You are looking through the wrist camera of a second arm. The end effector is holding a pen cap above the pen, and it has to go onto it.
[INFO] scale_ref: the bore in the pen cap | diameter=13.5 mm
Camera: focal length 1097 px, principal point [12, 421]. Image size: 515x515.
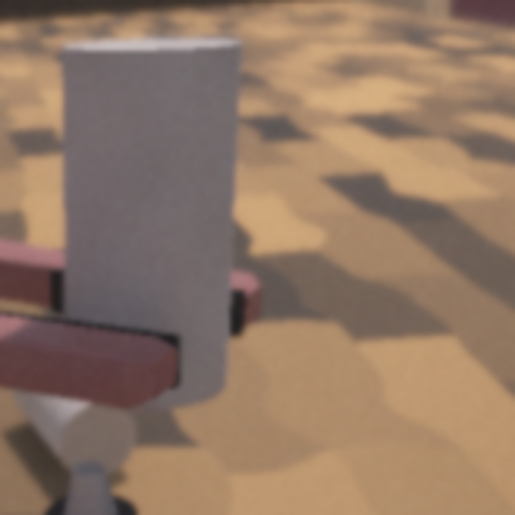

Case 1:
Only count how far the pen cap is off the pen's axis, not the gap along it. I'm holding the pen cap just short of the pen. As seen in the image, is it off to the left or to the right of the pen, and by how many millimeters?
To the right, 7 mm
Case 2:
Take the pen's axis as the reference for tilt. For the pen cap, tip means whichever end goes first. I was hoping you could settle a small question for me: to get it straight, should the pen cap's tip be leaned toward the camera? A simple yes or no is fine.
No
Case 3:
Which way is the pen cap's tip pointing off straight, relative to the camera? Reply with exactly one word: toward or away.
toward
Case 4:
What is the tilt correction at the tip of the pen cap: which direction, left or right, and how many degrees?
Right, 2°
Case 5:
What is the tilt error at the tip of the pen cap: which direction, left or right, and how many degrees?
Left, 2°
